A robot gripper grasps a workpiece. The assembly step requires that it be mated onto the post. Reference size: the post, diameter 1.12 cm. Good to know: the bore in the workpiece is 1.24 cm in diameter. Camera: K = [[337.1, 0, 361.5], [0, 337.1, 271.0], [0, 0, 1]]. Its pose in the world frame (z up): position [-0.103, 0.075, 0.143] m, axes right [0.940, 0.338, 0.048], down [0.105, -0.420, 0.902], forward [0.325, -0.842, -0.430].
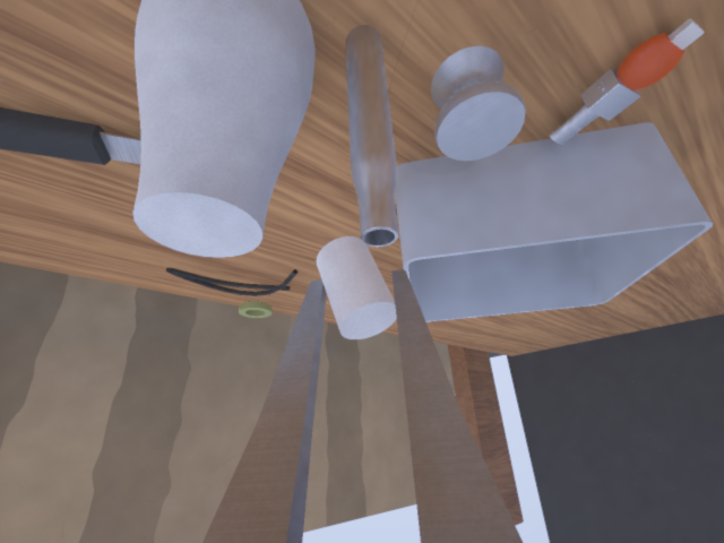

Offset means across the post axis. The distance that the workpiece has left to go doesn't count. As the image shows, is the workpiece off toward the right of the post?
No
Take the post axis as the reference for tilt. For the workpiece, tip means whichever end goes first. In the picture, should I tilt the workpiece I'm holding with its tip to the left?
No
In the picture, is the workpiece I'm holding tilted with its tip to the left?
Yes
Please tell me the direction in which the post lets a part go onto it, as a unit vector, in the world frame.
[0.00, 0.00, -1.00]
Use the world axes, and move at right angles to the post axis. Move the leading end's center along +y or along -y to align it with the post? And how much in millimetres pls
+y, 8 mm
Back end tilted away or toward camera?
toward
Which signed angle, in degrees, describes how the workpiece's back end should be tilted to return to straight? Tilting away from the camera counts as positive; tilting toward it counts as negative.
+14°
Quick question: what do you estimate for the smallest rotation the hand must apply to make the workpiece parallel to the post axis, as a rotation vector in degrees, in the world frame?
[19, -11, 0]
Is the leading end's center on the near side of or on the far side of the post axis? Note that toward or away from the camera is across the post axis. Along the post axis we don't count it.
Far side
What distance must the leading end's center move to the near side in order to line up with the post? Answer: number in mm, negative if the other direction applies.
4
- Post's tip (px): (379,237)
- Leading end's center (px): (342,256)
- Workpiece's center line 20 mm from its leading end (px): (364,308)
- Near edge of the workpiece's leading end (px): (338,237)
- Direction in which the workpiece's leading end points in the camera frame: [-0.33, -0.72, 0.61]
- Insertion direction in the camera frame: [-0.05, -0.90, 0.43]
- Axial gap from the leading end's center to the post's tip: 3 mm
